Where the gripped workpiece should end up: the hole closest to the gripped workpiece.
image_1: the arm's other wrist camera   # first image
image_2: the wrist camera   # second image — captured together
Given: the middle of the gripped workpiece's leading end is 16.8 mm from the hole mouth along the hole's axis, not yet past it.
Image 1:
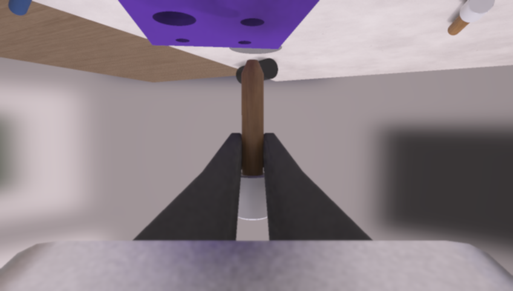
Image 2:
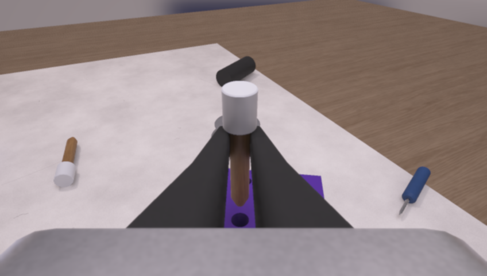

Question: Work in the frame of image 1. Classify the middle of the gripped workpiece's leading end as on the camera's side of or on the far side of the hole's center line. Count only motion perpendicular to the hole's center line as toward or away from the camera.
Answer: camera's side

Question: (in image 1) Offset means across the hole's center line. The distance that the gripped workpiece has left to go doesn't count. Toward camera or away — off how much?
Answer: 3 mm toward the camera.

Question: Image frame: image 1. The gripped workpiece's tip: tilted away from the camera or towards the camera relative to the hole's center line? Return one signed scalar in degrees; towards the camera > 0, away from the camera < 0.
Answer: 0.0

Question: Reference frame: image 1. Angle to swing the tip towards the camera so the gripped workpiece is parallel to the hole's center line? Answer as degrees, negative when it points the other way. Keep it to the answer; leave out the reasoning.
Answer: 0.0
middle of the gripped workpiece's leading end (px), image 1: [252, 60]
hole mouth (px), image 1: [252, 22]
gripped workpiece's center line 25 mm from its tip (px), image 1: [252, 119]
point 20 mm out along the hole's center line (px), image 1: [252, 69]
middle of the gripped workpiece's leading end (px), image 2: [239, 203]
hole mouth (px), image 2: [240, 219]
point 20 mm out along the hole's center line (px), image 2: [240, 195]
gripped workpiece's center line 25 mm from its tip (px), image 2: [239, 168]
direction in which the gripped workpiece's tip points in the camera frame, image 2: [0.00, 0.82, 0.57]
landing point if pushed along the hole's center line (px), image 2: [239, 223]
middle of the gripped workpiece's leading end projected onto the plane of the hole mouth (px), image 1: [252, 20]
